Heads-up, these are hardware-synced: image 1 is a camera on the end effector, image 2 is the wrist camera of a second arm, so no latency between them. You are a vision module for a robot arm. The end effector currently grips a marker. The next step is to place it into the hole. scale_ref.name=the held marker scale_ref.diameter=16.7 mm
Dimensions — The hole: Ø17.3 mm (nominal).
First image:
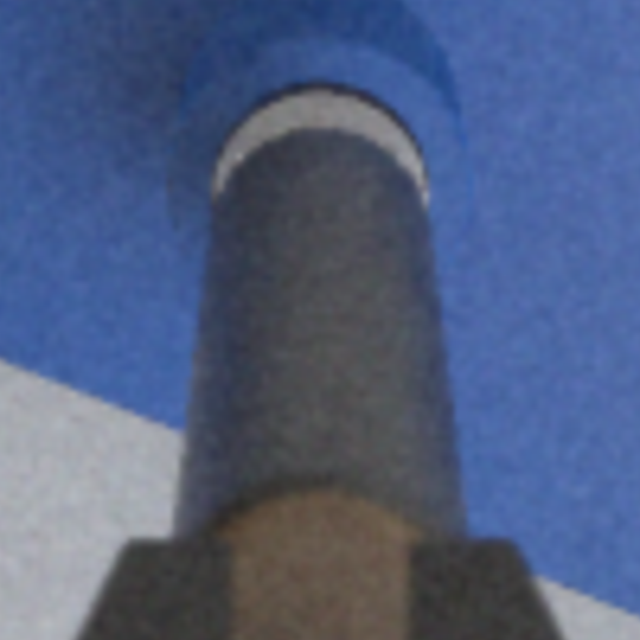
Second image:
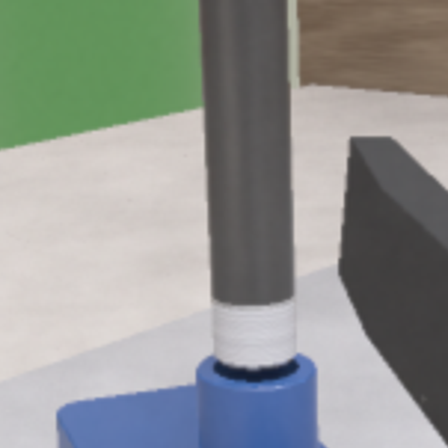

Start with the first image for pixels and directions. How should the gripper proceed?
It's lined up and straight, so guide it straight in.
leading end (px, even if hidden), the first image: (319, 196)
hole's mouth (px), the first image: (319, 190)
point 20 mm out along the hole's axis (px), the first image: (319, 253)
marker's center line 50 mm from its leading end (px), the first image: (319, 377)
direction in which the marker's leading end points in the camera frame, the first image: [0.00, -0.39, 0.92]
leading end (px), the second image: (255, 355)
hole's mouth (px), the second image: (255, 366)
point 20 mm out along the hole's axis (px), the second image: (252, 271)
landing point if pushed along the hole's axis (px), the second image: (255, 366)
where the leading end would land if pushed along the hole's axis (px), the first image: (319, 190)
